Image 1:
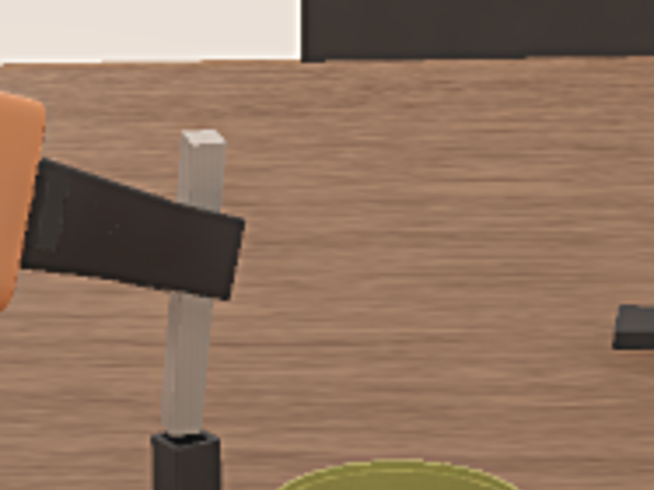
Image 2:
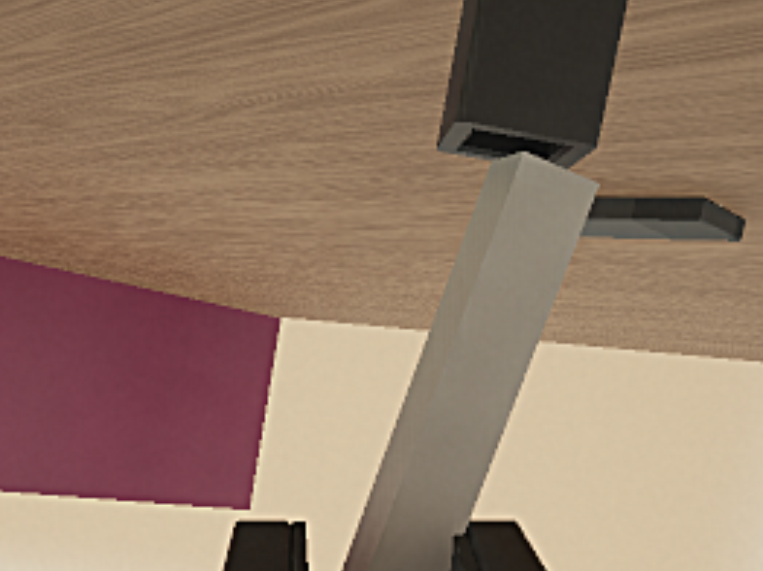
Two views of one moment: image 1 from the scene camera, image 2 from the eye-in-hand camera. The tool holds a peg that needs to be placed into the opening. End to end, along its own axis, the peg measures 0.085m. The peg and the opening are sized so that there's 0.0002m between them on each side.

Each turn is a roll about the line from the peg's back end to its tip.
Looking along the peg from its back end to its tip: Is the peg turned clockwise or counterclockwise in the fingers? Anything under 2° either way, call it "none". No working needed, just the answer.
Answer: clockwise
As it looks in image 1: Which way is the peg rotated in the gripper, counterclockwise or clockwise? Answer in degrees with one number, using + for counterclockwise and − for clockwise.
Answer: -11
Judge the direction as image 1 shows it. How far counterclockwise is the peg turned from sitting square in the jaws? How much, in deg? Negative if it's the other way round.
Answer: -11
